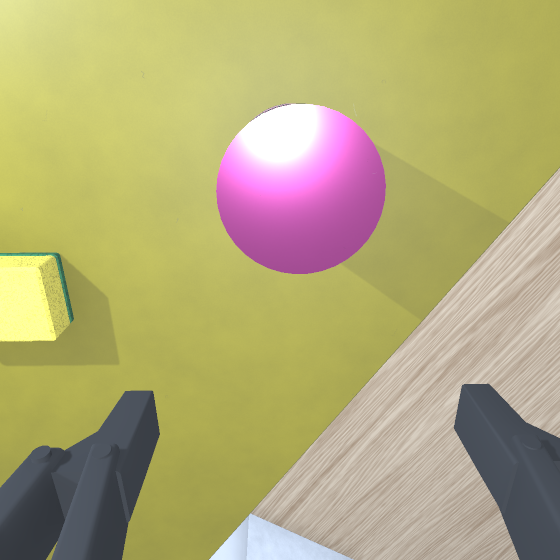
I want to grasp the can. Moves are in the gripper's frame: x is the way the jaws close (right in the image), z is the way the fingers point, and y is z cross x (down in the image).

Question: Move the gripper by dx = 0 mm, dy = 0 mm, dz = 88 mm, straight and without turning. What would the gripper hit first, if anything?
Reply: Nothing
